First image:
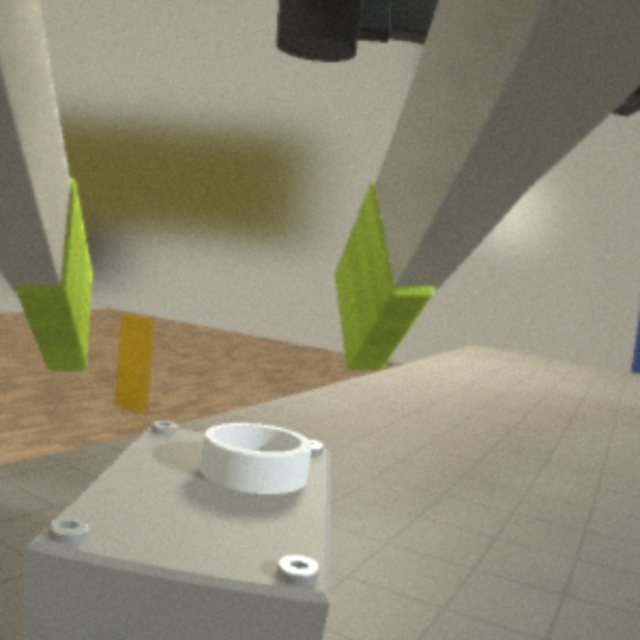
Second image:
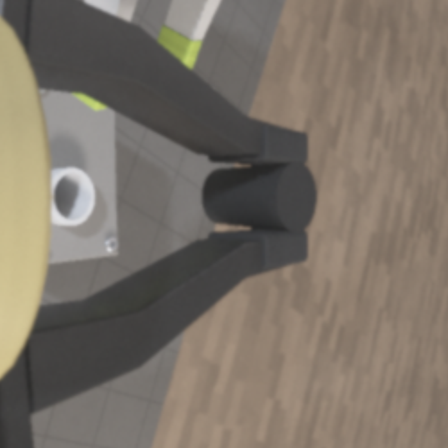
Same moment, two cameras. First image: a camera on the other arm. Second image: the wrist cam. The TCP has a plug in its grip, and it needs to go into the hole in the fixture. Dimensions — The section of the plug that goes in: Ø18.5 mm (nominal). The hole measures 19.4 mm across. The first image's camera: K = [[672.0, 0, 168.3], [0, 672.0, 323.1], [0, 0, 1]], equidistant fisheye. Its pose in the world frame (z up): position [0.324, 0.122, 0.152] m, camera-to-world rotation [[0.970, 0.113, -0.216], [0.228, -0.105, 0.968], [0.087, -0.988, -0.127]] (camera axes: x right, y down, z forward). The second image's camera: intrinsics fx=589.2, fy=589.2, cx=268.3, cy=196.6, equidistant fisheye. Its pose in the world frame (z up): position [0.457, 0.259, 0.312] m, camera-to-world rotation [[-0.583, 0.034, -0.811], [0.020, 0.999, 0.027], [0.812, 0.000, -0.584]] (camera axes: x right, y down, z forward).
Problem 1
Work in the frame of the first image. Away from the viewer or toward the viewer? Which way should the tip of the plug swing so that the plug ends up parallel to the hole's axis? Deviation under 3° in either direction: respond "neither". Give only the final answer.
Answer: neither
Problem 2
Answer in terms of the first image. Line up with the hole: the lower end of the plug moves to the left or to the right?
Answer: left
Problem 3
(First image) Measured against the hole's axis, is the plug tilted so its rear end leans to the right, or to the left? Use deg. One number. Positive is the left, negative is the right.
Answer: -2
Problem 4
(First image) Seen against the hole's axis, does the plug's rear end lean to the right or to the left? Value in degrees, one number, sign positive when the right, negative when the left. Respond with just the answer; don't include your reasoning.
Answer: 2
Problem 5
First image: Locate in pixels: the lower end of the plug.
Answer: [316, 49]
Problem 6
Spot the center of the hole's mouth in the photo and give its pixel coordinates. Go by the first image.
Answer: [258, 438]
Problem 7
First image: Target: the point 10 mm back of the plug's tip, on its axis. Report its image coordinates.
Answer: [319, 7]
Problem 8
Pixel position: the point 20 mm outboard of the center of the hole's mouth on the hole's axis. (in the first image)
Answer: [268, 347]
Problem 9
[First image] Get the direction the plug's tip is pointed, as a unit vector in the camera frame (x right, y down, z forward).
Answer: [-0.12, 0.98, 0.13]
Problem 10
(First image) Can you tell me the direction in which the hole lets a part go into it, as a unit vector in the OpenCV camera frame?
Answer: [-0.09, 0.99, 0.13]
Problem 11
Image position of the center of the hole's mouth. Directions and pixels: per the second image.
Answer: [72, 196]
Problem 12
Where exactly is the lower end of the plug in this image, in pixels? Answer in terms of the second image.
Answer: [220, 196]
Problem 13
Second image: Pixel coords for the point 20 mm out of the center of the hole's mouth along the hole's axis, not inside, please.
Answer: [102, 196]
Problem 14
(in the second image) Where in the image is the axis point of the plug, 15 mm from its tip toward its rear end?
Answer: [259, 196]
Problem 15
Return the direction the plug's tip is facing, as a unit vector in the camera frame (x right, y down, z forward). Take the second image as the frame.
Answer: [-0.79, -0.01, 0.61]
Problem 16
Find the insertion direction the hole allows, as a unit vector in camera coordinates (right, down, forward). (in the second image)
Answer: [-0.81, 0.00, 0.58]
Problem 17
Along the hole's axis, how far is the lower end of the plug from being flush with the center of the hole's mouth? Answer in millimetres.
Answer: 84.5 mm
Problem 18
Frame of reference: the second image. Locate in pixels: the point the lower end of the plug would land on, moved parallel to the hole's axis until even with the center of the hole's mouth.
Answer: [63, 196]
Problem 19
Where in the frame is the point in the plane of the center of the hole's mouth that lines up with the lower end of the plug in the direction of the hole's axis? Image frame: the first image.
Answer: [278, 440]
